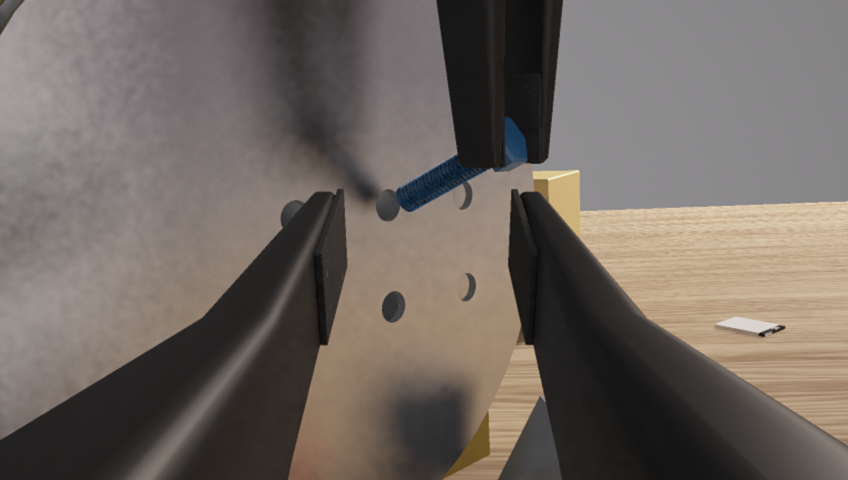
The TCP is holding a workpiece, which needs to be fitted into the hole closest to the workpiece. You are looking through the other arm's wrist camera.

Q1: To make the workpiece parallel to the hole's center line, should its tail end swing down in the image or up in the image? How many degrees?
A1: down, 25.9 deg

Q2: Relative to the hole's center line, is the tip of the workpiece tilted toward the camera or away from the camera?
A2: toward

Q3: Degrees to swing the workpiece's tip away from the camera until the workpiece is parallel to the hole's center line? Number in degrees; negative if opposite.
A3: 6.1
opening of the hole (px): (388, 205)
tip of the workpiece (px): (405, 199)
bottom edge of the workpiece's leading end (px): (409, 212)
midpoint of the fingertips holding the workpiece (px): (504, 165)
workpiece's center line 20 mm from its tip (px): (459, 168)
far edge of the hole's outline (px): (400, 206)
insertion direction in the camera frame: [-0.71, -0.07, 0.70]
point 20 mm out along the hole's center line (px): (438, 208)
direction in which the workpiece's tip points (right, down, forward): [-0.73, 0.37, 0.58]
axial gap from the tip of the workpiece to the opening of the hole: 7.3 mm
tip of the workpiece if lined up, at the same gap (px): (405, 206)
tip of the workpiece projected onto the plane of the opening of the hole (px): (387, 198)
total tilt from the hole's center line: 26.6 deg
